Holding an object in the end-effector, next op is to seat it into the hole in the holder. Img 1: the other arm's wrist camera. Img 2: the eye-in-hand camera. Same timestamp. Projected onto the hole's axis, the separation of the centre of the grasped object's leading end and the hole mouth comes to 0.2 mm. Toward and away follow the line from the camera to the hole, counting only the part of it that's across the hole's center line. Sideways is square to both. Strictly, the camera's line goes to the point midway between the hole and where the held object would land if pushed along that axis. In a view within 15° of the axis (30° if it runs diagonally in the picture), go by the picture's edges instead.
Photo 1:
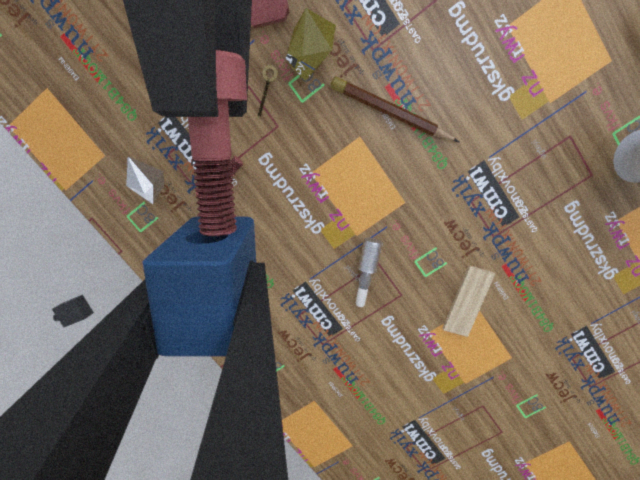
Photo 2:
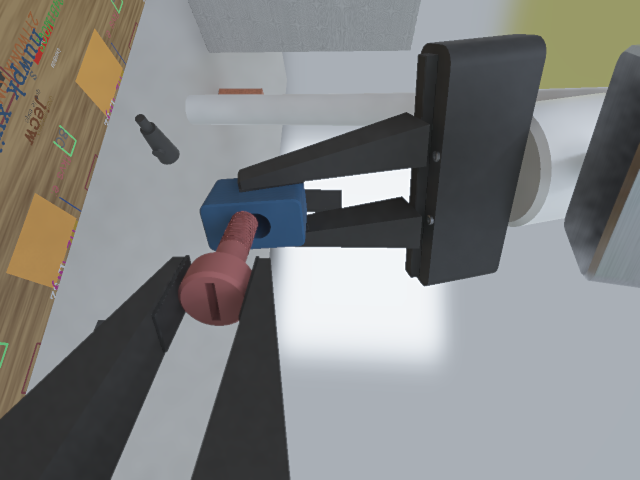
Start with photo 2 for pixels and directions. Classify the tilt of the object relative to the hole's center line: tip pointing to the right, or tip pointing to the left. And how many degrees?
1° right
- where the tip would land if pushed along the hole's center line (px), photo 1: [218, 231]
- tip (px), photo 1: [218, 231]

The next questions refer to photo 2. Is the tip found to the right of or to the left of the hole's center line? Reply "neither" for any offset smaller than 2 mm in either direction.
left
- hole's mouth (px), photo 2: [256, 226]
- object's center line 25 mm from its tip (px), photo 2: [231, 255]

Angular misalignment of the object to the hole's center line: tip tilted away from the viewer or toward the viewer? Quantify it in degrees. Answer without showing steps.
0°

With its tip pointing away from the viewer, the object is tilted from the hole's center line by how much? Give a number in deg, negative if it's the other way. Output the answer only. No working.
0
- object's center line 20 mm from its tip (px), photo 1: [213, 168]
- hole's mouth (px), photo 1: [206, 236]
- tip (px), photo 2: [244, 222]
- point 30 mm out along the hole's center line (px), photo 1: [196, 137]
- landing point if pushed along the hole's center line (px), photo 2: [244, 222]
